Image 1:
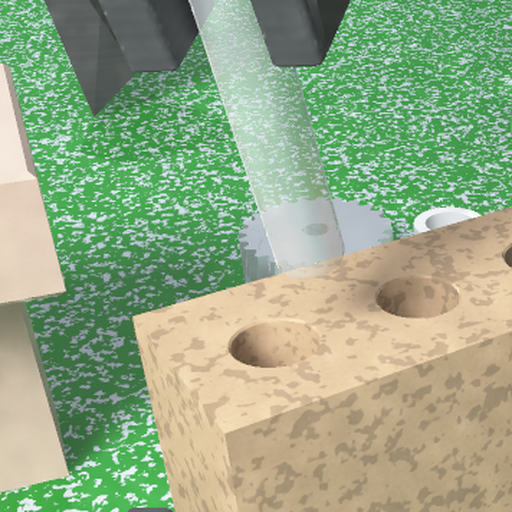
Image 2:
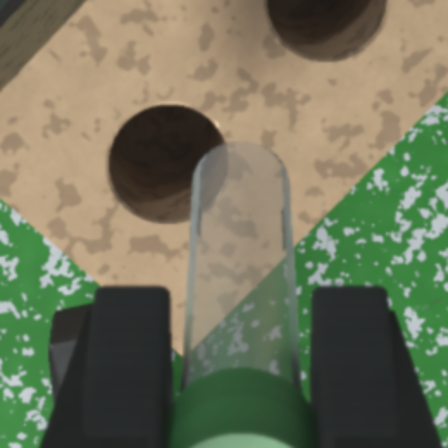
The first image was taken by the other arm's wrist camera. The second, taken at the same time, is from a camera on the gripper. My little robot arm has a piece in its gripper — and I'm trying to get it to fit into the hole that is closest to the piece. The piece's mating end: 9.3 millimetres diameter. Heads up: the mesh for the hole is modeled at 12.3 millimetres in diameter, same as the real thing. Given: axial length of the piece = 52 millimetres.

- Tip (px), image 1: x=312, y=260
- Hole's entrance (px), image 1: x=275, y=341
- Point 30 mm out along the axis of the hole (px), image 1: x=248, y=134
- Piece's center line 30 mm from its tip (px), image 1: x=247, y=44
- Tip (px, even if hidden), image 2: x=241, y=181
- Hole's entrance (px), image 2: x=168, y=163
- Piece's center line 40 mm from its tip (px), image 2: x=241, y=410
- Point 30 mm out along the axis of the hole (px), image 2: x=193, y=256
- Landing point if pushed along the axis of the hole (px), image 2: x=227, y=147
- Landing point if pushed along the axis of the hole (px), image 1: x=320, y=341

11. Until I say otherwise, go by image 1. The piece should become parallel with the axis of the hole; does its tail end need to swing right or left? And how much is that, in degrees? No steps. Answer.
Right, 9 deg

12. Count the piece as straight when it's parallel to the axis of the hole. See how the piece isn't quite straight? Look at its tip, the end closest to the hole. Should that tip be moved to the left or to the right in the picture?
Left

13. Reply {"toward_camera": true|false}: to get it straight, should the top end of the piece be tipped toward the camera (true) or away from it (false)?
{"toward_camera": false}

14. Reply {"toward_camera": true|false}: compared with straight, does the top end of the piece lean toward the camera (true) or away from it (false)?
{"toward_camera": true}

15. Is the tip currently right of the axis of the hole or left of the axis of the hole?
Right

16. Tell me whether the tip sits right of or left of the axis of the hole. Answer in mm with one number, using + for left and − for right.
-6

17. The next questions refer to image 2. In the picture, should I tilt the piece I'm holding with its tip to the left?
Yes

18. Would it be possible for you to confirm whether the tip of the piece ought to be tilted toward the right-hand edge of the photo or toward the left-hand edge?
It ought to be tilted toward the left-hand edge.
